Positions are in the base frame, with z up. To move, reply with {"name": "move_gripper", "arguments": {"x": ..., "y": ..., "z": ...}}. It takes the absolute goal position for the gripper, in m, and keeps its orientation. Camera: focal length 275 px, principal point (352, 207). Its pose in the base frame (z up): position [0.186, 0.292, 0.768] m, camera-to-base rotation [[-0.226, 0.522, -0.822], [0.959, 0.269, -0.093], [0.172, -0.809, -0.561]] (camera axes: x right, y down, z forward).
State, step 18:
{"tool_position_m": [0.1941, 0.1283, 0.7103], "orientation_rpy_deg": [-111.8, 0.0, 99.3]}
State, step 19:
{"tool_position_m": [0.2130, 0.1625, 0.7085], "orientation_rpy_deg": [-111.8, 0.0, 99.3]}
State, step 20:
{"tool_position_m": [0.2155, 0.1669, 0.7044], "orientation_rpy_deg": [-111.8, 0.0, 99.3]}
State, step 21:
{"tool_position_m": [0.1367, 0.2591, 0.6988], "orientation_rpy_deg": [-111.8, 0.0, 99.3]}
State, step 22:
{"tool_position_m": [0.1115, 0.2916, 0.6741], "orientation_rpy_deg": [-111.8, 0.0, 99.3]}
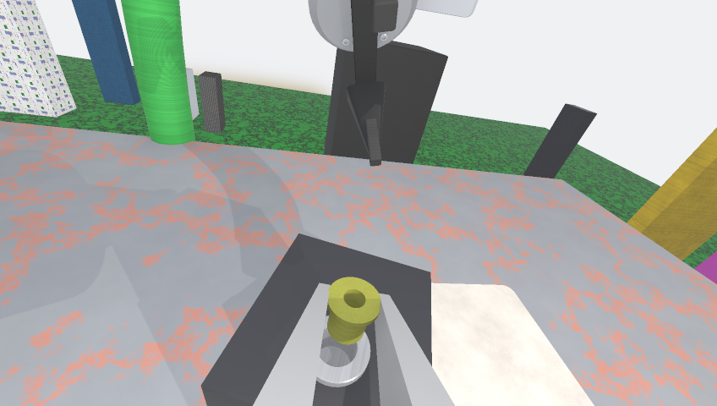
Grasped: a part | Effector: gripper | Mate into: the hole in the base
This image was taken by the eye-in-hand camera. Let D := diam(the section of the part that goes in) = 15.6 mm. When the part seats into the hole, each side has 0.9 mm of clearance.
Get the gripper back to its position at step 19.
{"name": "move_gripper", "arguments": {"x": 0.2130, "y": 0.1625, "z": 0.7085}}
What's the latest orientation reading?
[-111.8, 0.0, 99.3]
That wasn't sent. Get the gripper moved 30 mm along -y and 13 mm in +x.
{"name": "move_gripper", "arguments": {"x": 0.1245, "y": 0.2616, "z": 0.6741}}
